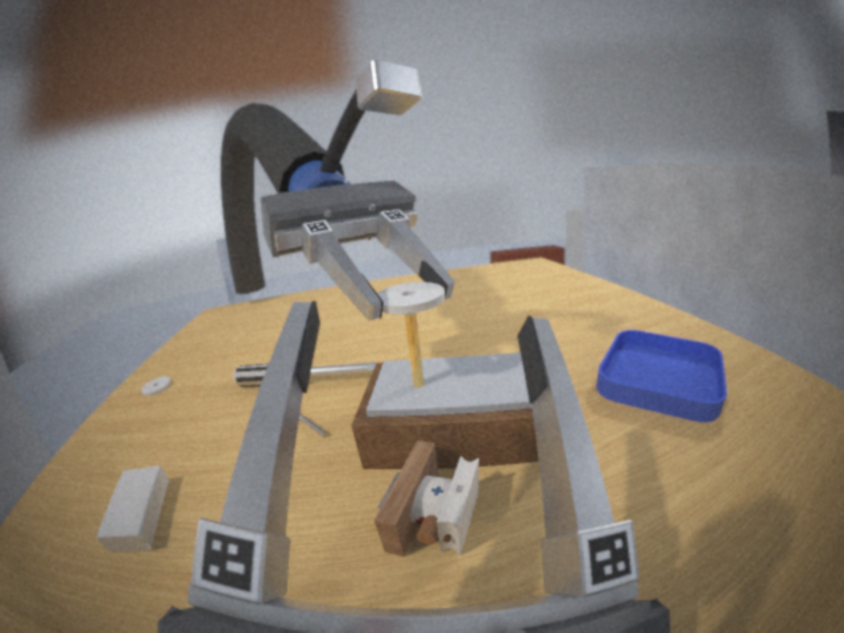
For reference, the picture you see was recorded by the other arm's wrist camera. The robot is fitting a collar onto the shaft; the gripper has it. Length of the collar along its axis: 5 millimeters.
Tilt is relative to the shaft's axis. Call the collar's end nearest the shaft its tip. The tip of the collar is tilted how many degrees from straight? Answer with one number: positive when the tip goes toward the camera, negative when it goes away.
-2°

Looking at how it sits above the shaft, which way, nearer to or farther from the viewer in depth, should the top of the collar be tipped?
Away from the viewer
